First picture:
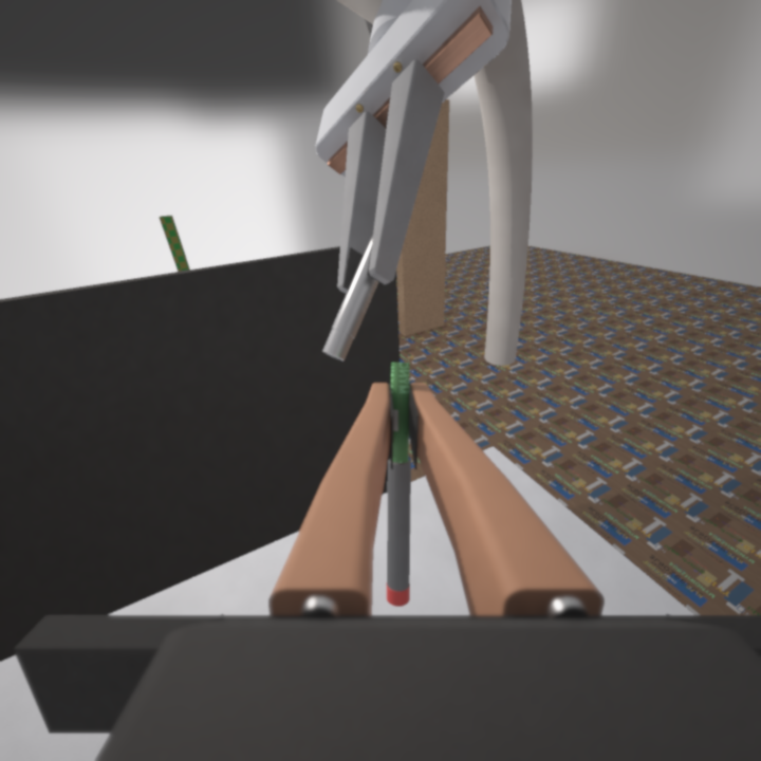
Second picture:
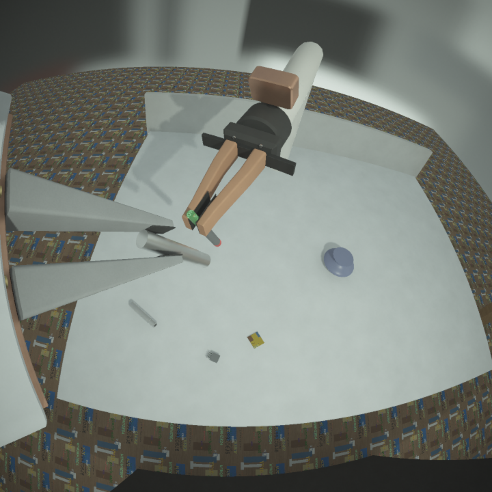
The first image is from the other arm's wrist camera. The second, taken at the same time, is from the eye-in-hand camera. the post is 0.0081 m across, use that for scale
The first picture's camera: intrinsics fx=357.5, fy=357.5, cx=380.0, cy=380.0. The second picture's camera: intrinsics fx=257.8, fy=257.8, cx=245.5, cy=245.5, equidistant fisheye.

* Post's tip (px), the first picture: (400, 362)
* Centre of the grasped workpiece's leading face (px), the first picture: (333, 356)
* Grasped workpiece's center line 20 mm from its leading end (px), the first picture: (348, 322)
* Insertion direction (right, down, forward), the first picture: [-0.01, 1.00, 0.06]
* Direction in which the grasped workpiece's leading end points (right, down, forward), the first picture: [-0.39, 0.92, -0.06]
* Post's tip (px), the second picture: (190, 214)
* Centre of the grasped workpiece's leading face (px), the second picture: (205, 260)
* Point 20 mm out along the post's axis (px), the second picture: (183, 206)
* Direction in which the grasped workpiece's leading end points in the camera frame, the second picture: [0.50, 0.26, 0.83]
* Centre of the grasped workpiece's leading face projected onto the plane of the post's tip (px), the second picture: (206, 261)
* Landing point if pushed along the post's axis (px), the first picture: (333, 361)
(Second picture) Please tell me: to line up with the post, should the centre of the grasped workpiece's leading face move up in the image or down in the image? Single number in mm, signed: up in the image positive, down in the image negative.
+43.6
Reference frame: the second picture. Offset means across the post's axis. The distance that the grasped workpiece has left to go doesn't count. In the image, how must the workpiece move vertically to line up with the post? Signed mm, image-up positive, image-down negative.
+43.6 mm
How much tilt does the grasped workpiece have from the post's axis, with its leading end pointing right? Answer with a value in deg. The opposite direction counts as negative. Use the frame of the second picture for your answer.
+23
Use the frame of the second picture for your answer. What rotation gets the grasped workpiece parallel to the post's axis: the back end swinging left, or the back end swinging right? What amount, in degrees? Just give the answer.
Right, 23 deg
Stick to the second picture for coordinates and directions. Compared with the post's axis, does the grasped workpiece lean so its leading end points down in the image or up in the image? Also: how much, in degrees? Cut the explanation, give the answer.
Down, 3 deg
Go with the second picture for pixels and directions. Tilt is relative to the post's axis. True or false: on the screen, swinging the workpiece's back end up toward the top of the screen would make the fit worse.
True
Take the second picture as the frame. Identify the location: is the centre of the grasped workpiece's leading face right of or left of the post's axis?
Right
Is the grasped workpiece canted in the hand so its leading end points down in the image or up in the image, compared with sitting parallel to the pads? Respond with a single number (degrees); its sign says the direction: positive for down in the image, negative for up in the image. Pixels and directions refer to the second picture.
+18
